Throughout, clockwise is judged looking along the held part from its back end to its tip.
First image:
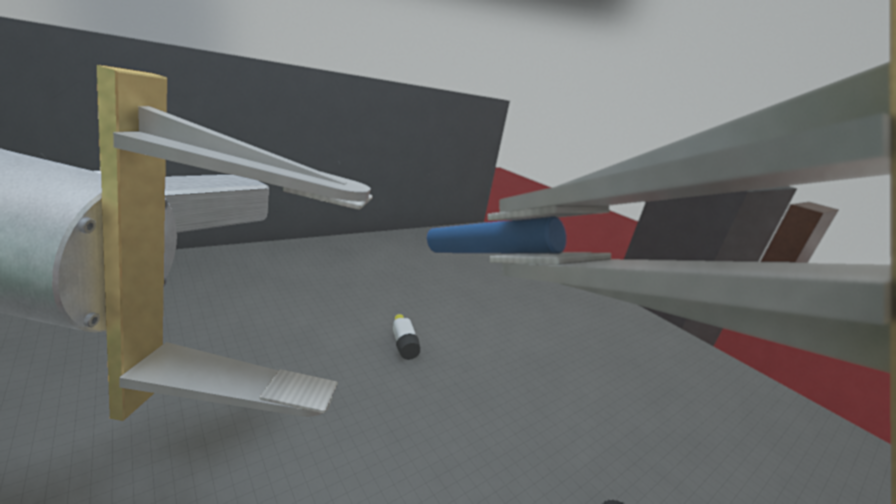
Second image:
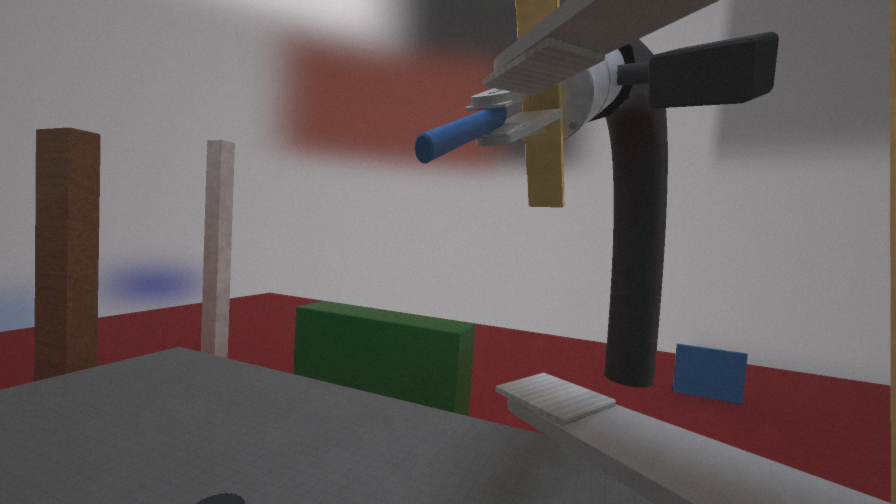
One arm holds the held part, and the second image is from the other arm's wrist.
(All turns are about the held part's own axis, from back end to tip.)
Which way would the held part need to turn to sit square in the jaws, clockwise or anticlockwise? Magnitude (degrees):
Clockwise, 16 degrees
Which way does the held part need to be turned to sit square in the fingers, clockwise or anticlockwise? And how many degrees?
Clockwise, 16 degrees
